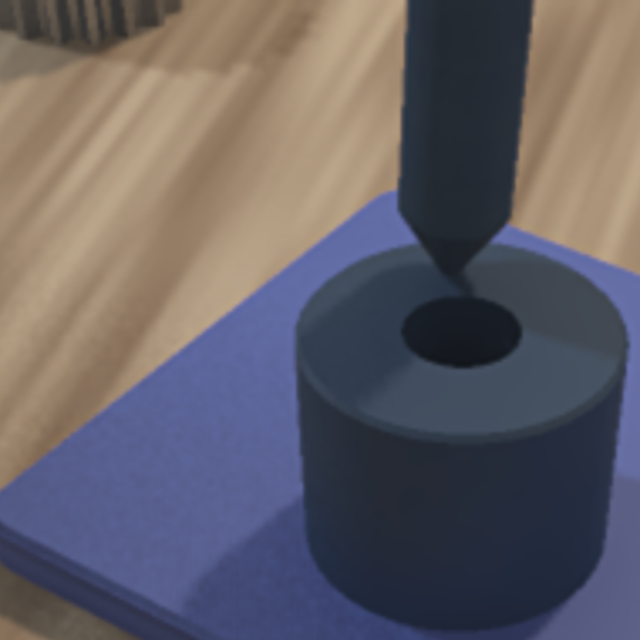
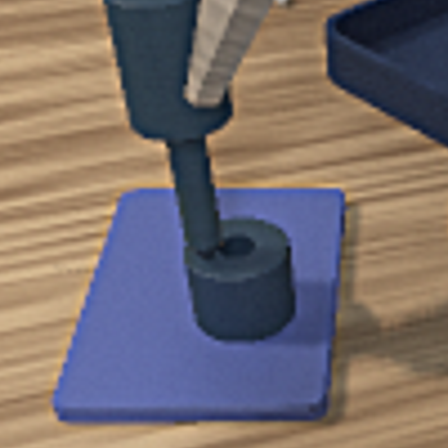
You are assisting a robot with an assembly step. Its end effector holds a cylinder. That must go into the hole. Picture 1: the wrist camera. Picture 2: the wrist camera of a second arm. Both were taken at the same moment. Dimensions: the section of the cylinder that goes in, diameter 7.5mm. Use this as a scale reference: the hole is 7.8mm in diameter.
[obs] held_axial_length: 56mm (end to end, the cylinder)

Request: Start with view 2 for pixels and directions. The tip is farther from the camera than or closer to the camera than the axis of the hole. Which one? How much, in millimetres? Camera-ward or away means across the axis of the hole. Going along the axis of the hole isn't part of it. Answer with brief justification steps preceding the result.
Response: View 2: tip at [207, 258], hole at [236, 246]
View 1: tip at [450, 267], hole at [461, 331]
Let g be the gap along the axis, d the offset away from view 2's camera, and s the offset to the right in view 2
s ≈ -6.1 mm
In view 2 it looks -1.7 mm out along the axis: 0.82 g + 0.57 d + 0.01 s = -1.7
In view 1 it looks -0.9 mm across the axis (right is positive): 0.94 d - 0.34 s = -0.9
Solving: g = 0.2 mm, d = -3.2 mm
Answer: 3.2 mm closer

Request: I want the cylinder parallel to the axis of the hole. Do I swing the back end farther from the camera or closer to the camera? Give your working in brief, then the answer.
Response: If it were straight, the cylinder would be seen about 55° from end-on
It's seen about 57° from end-on
Its back end leans 57 - 55 = 2° farther from the camera, so its tip points closer to the camera
Answer: closer

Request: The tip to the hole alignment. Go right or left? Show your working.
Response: Tip at [207, 258], hole at [236, 246]
Gap along the axis ≈ 0.2 mm
Pushed straight in, it lands at [207, 259]
Its miss has a component of 30.4 px left
Scale that way ≈ 5.01 px/mm
Offset = 30.4 / 5.01 = 6.1 mm
Answer: right

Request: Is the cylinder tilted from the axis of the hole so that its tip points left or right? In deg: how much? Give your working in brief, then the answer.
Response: Tip at [207, 258]
50 mm back along its center line: [163, 17]
If it were straight, that would be at [169, 21]
The difference has a component of 5.2 px left
At about 5.86 px/mm, that's 5.2 / 5.86 = 0.9 mm
Its back end leans asin(0.9 / 50) = 1° that way, so its tip points right
Answer: 1° right
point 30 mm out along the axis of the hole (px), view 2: [217, 113]
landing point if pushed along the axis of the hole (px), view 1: [450, 270]

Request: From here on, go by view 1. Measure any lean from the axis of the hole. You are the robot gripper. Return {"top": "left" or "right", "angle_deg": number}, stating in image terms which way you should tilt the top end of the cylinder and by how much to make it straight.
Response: {"top": "left", "angle_deg": 3}

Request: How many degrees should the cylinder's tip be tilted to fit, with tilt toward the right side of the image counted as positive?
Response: 3°

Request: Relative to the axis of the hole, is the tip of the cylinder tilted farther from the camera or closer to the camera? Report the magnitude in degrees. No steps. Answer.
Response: 0°
